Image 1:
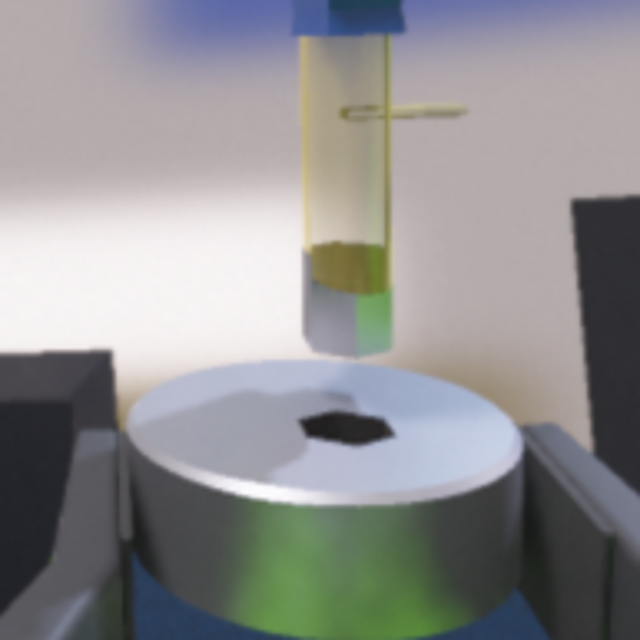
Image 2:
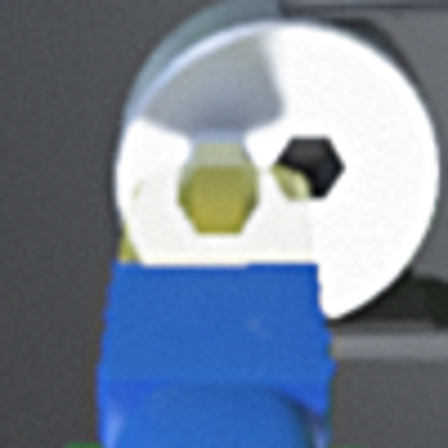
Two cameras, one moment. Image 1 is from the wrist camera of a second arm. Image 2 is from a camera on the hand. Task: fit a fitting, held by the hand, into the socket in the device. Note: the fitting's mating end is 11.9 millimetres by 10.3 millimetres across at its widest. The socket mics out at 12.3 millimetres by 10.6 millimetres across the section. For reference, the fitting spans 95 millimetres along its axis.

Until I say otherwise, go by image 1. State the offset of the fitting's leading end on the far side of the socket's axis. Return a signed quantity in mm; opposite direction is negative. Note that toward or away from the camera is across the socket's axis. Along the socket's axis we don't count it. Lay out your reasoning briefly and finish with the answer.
Image 1: leading end at (346, 345), socket at (346, 427)
Image 2: leading end at (218, 165), socket at (308, 168)
Let g be the gap along the axis, d the offset away from image 1's camera, and s the offset to the right in image 1
s ≈ 0.1 mm
In image 1 it looks 10.5 mm out along the axis: 0.93 g + 0.36 d = 10.5
In image 2 it looks -12.3 mm across the axis (right is positive): -0.93 d + 0.37 s = -12.3
Solving: g = 6.2 mm, d = 13.3 mm
Answer: 13.3
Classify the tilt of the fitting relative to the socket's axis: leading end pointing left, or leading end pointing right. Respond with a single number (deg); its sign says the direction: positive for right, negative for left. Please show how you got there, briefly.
Leading end at (346, 345)
30 mm back along its center line: (344, 120)
If it were straight, that would be at (344, 120)
The difference has a component of 0.2 px right
At about 8.1 px/mm, that's 0.2 / 8.1 = 0.0 mm
Its tail end leans asin(0.0 / 30) = 0° that way
Answer: 0
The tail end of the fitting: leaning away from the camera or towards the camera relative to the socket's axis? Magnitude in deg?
0°
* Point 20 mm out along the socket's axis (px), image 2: (314, 225)
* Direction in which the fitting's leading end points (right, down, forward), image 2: [0.08, -0.59, 0.81]
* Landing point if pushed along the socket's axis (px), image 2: (219, 149)
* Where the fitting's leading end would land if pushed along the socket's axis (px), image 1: (346, 391)
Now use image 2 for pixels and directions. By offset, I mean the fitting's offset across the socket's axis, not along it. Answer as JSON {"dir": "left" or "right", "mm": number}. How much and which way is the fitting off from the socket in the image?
{"dir": "left", "mm": 12.6}
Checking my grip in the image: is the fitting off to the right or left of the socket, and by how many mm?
Left, 12.6 mm
